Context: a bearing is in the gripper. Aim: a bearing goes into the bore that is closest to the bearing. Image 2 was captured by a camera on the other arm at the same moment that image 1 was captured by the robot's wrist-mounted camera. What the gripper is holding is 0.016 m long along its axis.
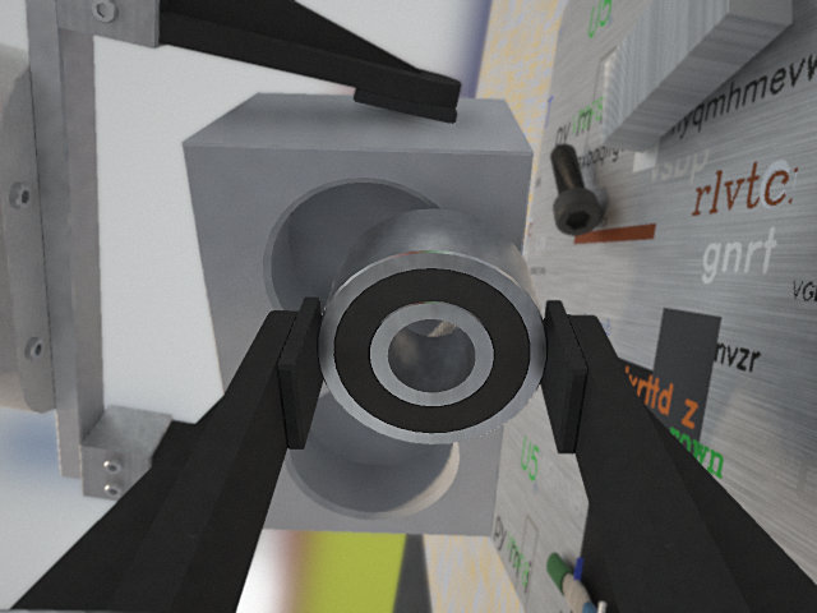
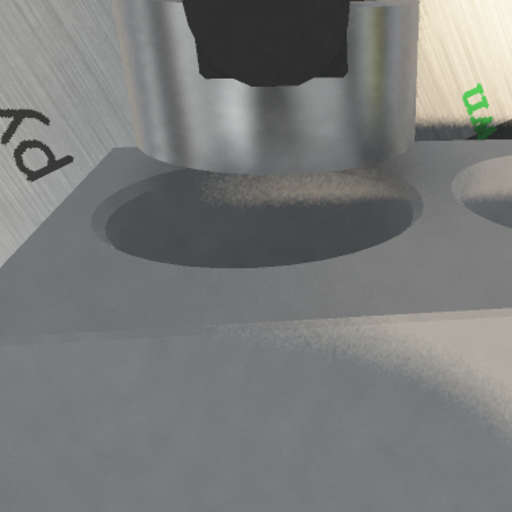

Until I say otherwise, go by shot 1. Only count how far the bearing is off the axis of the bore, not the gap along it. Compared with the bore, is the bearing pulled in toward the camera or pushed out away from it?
Pushed out
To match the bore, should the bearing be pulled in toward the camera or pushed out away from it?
Pulled in
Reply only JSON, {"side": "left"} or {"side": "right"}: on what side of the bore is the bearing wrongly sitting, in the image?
{"side": "right"}
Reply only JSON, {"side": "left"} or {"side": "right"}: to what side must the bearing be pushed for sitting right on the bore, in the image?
{"side": "left"}
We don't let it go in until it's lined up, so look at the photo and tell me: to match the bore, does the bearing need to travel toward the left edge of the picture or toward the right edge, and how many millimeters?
Toward the left edge, 12 mm
